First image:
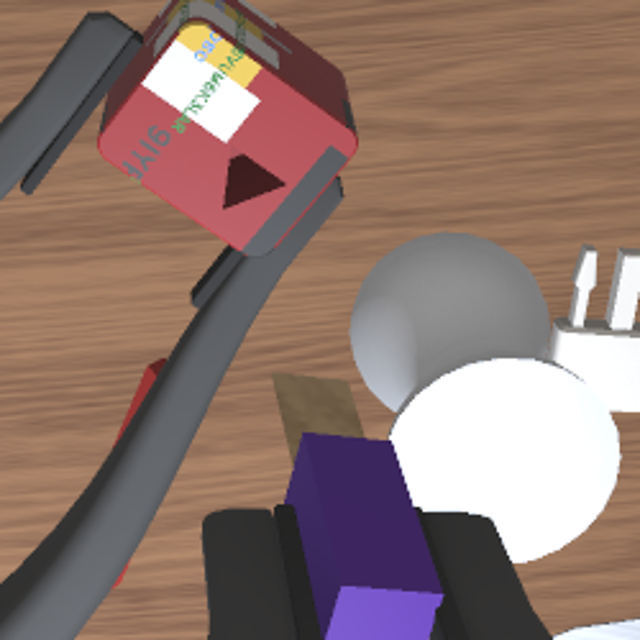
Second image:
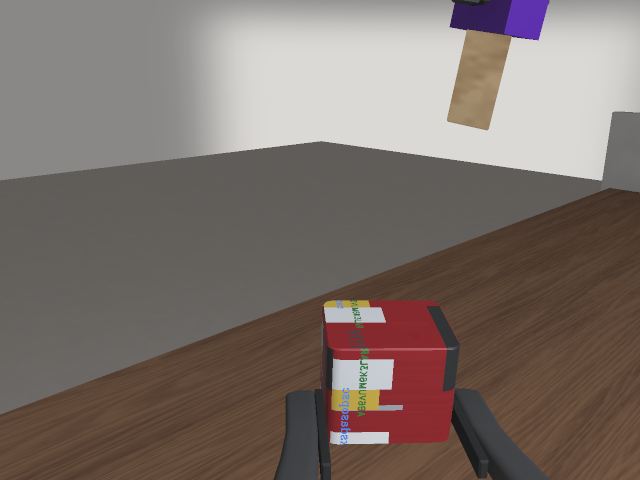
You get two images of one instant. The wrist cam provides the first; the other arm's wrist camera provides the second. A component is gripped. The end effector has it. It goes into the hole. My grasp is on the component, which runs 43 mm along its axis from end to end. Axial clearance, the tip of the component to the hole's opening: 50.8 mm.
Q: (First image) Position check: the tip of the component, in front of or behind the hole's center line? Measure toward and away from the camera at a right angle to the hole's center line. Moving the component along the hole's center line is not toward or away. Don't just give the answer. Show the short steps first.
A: The first image: leading end at [304, 394], hole at [247, 180]
The second image: leading end at [470, 125], hole at [411, 327]
Let g be the gap along the axis, d the offset away from the first image's camera, and s the offset to the right in the first image
s ≈ 5.7 mm
In the first image it looks 25.8 mm out along the axis: 0.39 g + 0.92 d - 0.03 s = 25.8
In the second image it looks 45.1 mm out along the axis: 0.88 g - 0.27 d + 0.39 s = 45.1
Solving: g = 50.8 mm, d = 6.7 mm
Final answer: Behind

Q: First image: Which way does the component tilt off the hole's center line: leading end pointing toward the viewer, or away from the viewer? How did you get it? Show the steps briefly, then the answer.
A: Leading end at [304, 394]
30 mm back along its center line: [348, 563]
If it were straight, that would be at [317, 546]
The difference has a component of 19.7 px away from the viewer
At about 8.06 px/mm, that's 19.7 / 8.06 = 2.4 mm
Its rear end leans asin(2.4 / 30) = 5° that way, so its leading end points toward the viewer
Final answer: Toward

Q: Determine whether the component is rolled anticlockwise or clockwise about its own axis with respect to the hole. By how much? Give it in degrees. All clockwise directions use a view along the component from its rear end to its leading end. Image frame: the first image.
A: 26 deg anticlockwise

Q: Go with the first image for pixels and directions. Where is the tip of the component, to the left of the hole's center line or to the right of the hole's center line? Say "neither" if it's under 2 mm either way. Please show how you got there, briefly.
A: Leading end at [304, 394], hole at [247, 180]
Gap along the axis ≈ 50.8 mm
Pushed straight in, it lands at [288, 219]
Its miss has a component of 38.4 px to the right
Scale that way ≈ 6.69 px/mm
Offset = 38.4 / 6.69 = 5.7 mm
Final answer: Right
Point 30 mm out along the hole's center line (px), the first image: [250, 269]
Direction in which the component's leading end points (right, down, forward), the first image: [-0.09, -0.47, 0.88]
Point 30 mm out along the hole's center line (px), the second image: [421, 213]
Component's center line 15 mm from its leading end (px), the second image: [487, 54]
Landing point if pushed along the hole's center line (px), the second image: [447, 330]
